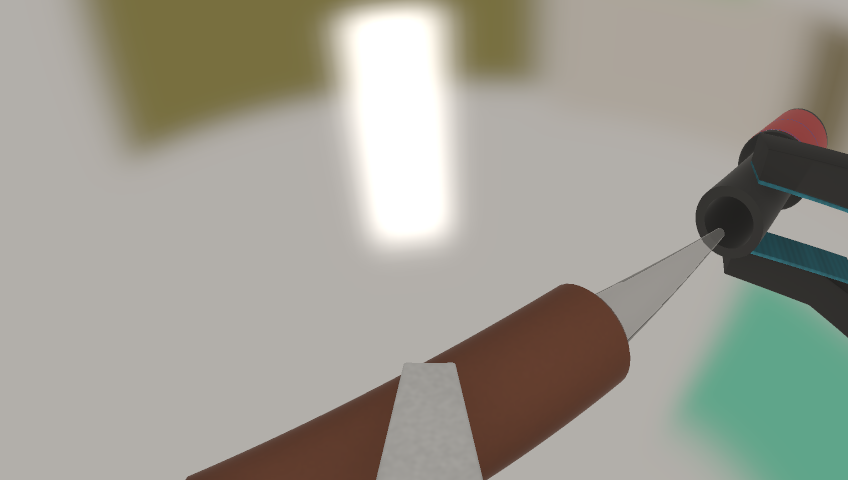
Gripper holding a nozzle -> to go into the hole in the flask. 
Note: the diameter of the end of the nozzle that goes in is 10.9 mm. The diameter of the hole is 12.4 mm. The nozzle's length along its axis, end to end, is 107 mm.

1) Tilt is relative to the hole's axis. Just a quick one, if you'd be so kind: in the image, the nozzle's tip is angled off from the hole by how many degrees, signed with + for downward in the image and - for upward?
-6°

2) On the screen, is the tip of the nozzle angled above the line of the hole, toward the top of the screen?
Yes

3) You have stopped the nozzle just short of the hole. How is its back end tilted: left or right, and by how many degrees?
Left, 7°
